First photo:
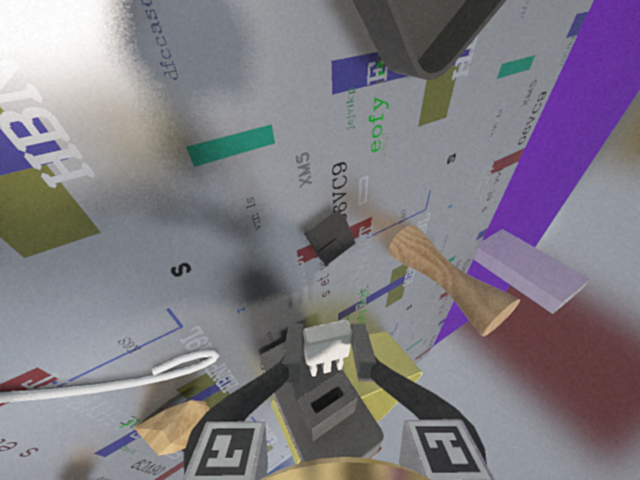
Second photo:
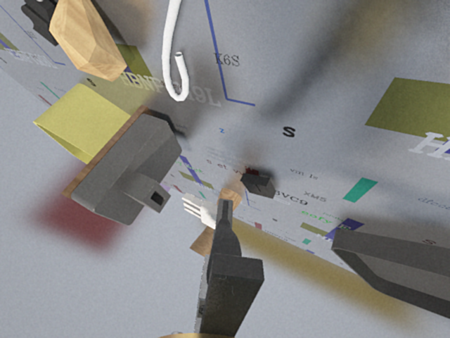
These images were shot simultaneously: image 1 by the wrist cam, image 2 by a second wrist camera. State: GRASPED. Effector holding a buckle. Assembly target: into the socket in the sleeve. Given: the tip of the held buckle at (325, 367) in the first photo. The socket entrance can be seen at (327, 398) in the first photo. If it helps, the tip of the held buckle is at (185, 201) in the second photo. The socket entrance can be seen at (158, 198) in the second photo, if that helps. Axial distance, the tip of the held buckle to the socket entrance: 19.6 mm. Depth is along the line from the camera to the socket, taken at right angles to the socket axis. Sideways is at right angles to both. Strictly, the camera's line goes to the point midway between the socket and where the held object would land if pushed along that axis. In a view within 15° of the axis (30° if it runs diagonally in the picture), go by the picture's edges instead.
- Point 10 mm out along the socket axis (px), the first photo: (327, 391)
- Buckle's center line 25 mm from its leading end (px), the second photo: (212, 215)
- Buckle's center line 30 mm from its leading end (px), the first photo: (327, 341)
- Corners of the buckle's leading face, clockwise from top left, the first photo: (310, 365), (338, 358), (341, 369), (312, 376)
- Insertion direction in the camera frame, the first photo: [0.01, 0.76, 0.65]
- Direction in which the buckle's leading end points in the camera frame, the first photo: [-0.01, 0.73, 0.68]
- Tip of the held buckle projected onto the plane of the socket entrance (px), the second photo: (166, 191)
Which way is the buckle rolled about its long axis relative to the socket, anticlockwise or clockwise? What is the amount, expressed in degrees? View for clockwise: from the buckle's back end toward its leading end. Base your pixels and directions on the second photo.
Clockwise, 17°
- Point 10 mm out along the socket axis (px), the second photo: (168, 203)
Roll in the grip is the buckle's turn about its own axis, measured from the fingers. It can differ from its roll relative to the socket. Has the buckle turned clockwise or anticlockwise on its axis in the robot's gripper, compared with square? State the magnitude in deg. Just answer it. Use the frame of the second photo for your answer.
Anticlockwise, 13°
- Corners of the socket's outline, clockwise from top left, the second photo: (155, 189), (165, 198), (160, 206), (149, 198)
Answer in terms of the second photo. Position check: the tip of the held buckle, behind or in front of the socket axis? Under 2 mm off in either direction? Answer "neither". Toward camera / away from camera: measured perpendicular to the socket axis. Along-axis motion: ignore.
Behind
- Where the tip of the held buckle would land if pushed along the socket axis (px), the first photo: (325, 382)
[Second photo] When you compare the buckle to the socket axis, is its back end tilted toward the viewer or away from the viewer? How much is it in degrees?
0°
